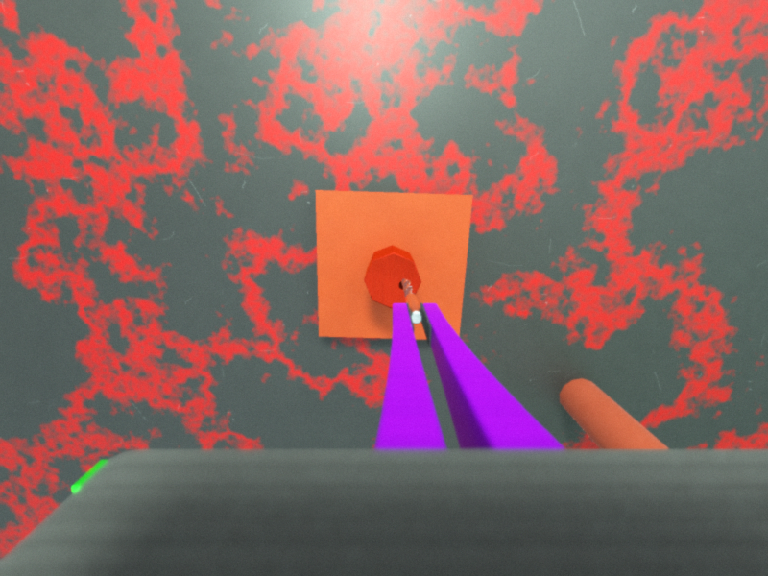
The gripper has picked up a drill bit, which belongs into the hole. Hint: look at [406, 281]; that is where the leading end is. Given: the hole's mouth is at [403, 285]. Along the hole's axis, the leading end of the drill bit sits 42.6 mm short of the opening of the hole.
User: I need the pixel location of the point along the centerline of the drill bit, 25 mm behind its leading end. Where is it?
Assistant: [408, 291]
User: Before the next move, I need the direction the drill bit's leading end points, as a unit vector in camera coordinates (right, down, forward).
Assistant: [0.00, -0.26, 0.97]
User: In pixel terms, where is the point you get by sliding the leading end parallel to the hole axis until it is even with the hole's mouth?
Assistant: [402, 268]
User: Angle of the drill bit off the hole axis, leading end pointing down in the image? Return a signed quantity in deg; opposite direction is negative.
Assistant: 0
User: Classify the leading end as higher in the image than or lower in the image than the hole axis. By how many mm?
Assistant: 13.4 mm higher
